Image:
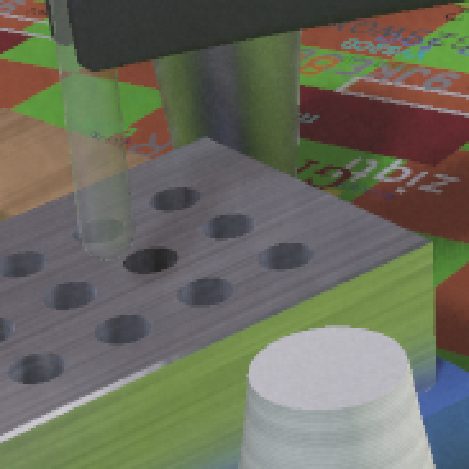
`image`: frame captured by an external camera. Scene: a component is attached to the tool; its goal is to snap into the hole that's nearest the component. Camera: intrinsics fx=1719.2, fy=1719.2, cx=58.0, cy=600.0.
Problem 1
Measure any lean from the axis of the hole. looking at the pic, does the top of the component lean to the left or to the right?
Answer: right

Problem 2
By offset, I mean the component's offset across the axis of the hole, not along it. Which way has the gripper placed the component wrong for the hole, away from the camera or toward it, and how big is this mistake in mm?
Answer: Away from the camera, 1.5 mm.

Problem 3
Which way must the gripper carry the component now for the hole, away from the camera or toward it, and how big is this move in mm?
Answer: Toward the camera, 1.5 mm.

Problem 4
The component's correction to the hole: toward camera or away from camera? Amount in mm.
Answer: Toward camera, 1.5 mm.
